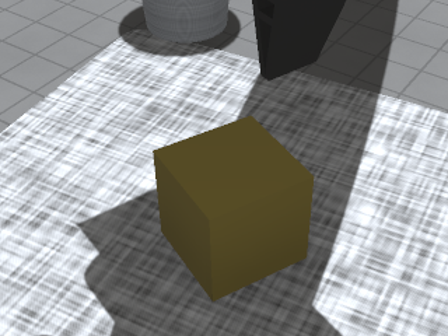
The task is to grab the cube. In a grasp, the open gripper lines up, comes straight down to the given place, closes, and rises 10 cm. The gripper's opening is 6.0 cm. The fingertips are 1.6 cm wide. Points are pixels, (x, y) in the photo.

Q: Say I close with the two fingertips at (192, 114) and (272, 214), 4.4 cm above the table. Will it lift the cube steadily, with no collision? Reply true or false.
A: false
